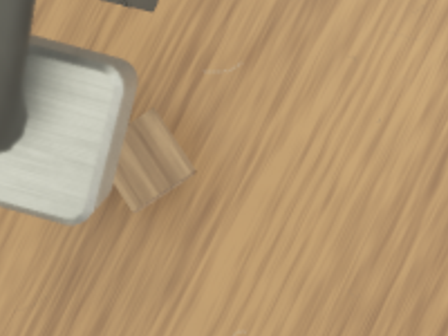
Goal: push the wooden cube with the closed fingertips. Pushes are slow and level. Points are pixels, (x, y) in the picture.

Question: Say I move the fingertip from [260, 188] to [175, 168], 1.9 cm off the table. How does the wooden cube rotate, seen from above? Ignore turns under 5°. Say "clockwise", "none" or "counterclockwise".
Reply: none
